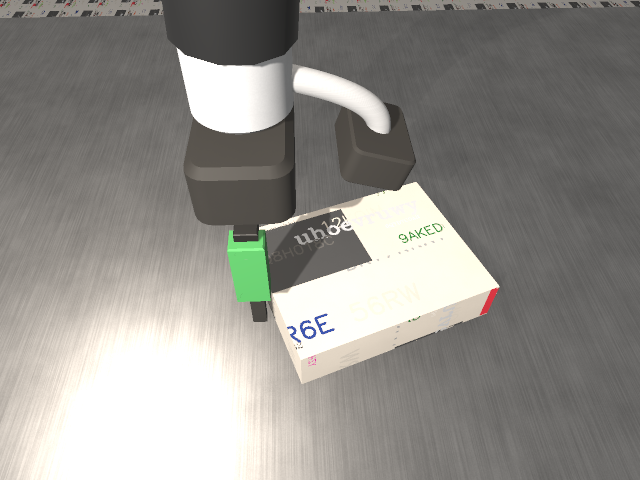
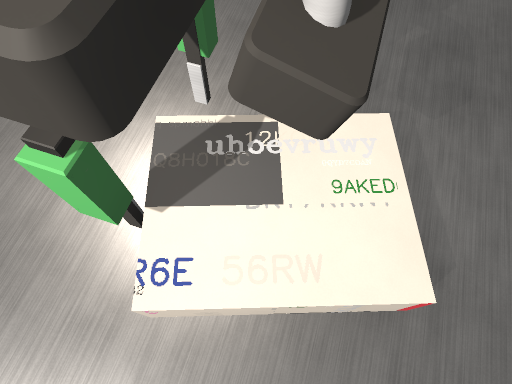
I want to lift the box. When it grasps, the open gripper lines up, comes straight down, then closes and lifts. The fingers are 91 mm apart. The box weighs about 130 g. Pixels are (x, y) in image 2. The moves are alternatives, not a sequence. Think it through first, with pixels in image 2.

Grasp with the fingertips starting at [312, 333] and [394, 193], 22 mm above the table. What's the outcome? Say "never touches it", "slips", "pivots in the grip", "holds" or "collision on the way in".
Way in: a finger hits the box at [407, 188].
Answer: collision on the way in

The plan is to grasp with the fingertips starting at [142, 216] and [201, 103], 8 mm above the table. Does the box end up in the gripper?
Way in: clear.
The fingers overlap it by 25 mm from their tips.
They meet a corner or a slope.
That's too steep for friction to hold.
Answer: No
